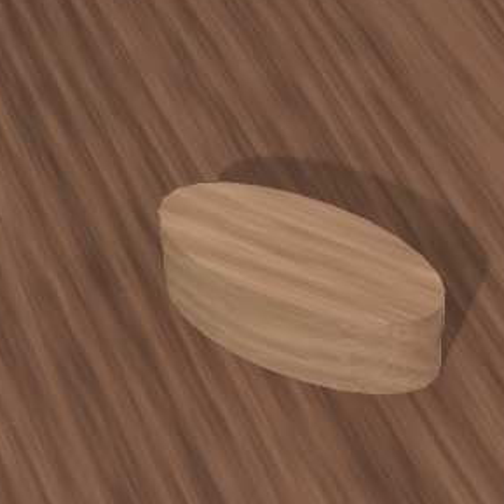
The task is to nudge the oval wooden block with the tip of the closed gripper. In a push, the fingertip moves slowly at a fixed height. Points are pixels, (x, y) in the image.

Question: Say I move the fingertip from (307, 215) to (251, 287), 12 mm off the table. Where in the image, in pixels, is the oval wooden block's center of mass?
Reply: (300, 287)

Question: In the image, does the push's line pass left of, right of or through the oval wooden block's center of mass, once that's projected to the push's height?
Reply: Left of it

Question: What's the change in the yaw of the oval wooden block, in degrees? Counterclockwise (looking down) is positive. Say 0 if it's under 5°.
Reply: 24
